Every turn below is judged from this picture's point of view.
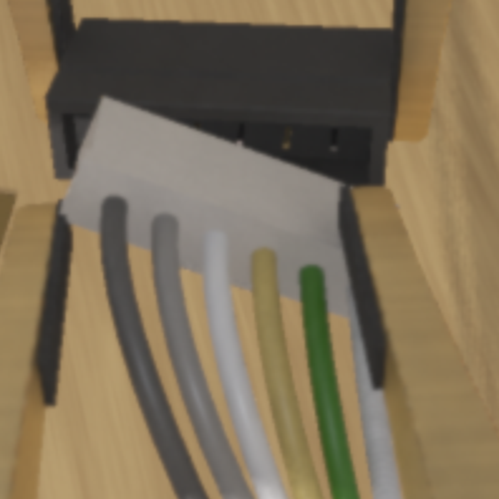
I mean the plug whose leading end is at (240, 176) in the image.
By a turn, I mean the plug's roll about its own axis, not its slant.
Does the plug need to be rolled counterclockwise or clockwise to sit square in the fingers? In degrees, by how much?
24.8° counterclockwise
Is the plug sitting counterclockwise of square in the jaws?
No
